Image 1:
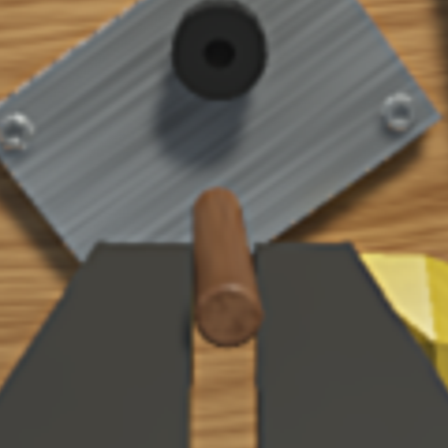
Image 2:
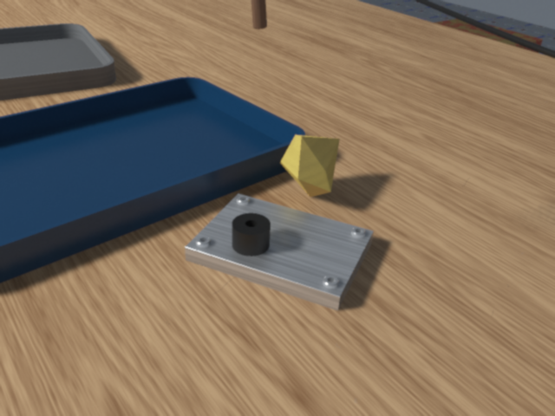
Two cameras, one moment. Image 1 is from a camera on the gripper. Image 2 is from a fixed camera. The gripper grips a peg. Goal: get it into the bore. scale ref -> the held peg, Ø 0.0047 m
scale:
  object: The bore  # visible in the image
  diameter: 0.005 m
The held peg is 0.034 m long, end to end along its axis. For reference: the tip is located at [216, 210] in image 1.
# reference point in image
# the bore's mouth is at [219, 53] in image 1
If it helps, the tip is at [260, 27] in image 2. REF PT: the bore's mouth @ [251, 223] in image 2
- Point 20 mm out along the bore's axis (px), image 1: [218, 78]
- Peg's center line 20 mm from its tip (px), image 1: [222, 264]
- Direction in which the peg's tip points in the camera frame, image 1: [-0.03, -0.01, 1.00]
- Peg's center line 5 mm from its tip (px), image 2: [259, 11]
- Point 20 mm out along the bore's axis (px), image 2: [252, 180]
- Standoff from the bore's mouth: 77.2 mm
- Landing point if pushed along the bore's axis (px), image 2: [254, 222]
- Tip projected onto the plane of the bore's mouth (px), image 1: [219, 63]
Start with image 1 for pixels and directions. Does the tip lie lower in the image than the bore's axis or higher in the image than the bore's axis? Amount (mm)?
1.6 mm lower
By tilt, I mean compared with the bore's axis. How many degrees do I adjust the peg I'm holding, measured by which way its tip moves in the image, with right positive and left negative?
2°
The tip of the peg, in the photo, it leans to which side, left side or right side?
left
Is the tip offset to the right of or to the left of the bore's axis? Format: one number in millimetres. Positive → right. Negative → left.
+0.1
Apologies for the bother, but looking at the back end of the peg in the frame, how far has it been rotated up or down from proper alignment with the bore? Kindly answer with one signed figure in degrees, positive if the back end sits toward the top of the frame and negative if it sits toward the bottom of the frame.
+5°
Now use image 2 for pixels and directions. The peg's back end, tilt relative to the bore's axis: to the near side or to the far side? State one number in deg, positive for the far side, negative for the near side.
-1
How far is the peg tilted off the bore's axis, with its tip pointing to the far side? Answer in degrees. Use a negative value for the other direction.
+1
